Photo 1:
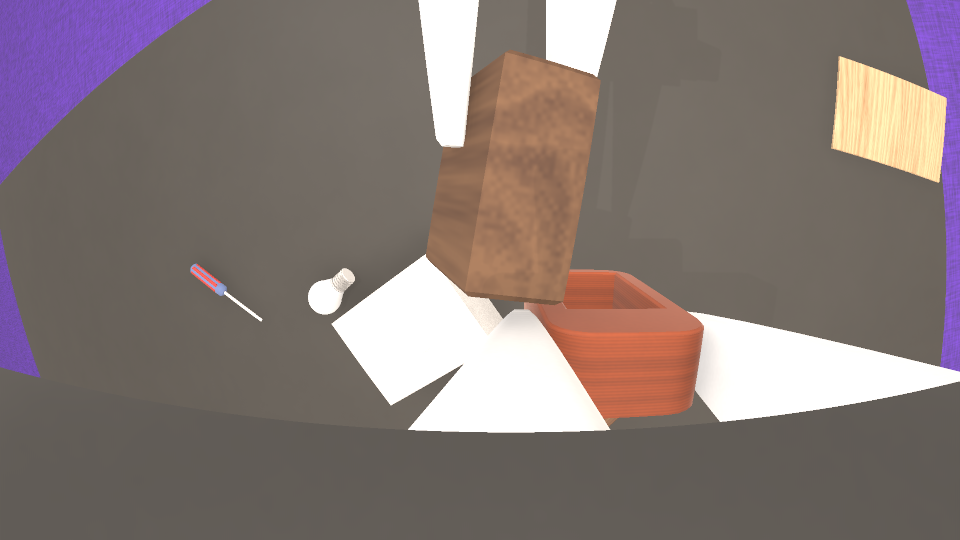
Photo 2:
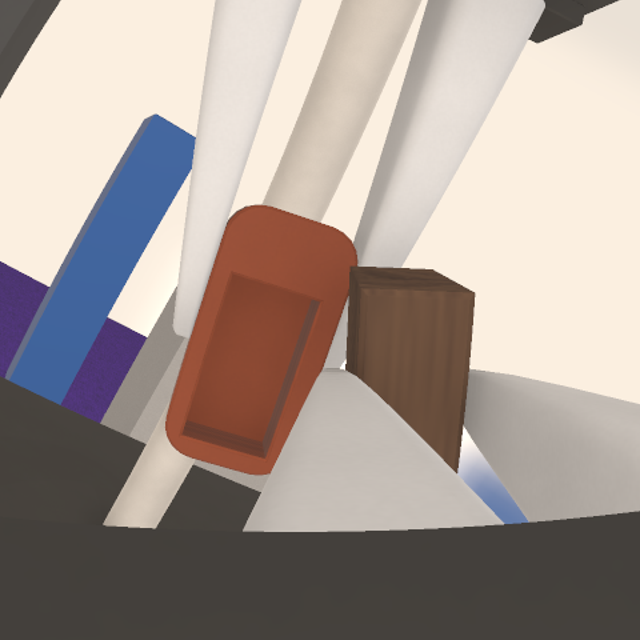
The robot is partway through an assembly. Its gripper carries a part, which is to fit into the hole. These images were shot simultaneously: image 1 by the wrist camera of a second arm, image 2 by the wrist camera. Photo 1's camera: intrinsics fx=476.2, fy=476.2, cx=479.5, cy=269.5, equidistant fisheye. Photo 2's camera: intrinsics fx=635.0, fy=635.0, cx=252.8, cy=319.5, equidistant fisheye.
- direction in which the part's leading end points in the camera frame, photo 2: [0.11, -0.17, 0.98]
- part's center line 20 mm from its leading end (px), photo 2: (396, 372)
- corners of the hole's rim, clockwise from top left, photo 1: (544, 271), (614, 272), (663, 307), (568, 308)
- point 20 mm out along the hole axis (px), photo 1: (599, 204)
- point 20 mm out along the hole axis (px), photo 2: (254, 397)
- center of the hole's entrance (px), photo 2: (249, 370)
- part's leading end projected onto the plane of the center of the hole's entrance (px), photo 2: (381, 345)
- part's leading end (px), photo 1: (483, 280)
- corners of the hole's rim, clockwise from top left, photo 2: (232, 274), (320, 302), (265, 459), (181, 435)
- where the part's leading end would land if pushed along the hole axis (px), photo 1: (483, 300)
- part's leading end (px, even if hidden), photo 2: (386, 349)

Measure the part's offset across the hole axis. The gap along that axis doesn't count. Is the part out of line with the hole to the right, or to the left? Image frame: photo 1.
left

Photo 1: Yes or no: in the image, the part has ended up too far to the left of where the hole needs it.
Yes

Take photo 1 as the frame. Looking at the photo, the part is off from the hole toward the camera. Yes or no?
Yes

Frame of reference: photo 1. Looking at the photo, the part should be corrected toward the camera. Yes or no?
No
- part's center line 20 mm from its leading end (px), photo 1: (499, 184)
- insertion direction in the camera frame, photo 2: [-0.05, -0.18, 0.98]
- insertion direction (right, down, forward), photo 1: [-0.01, 0.98, 0.18]

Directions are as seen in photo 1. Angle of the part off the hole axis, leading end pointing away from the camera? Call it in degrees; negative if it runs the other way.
-4

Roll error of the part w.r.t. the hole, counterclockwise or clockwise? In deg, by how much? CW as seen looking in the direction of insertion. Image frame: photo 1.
17° counterclockwise
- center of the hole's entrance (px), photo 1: (595, 287)

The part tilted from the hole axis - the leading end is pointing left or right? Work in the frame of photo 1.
left
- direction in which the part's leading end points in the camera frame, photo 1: [-0.17, 0.98, 0.14]

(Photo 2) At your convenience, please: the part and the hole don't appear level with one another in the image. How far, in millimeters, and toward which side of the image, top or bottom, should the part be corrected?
Toward the bottom, 5 mm

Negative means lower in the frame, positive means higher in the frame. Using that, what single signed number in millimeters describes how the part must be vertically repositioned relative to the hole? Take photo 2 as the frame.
-5 mm
